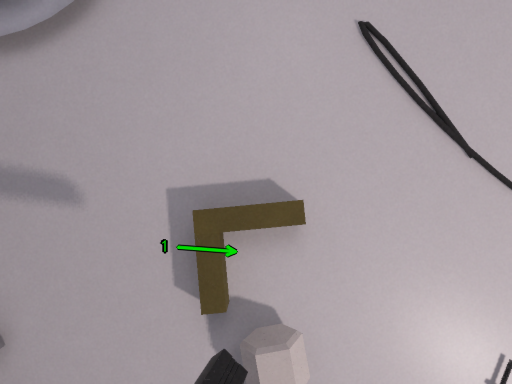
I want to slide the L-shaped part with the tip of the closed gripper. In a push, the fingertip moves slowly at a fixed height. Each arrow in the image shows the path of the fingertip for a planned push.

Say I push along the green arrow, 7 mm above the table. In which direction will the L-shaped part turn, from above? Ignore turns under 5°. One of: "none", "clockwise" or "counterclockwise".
counterclockwise
